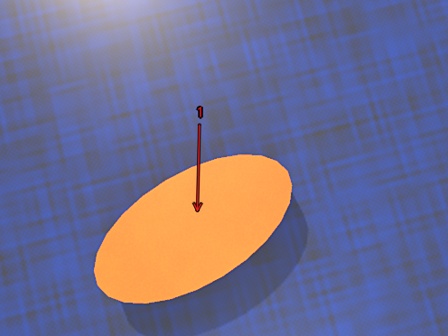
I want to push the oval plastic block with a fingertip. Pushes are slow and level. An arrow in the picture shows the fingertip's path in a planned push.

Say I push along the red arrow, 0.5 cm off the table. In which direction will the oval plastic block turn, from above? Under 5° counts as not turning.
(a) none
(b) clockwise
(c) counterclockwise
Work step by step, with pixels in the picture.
The push goes from (199, 124) to (197, 210).
In the picture, it goes mostly down.
The center of mass is at (196, 227).
The push's line passes through the center of mass.
Pushing down, through the center of mass, slides it with almost no turn.
Answer: a
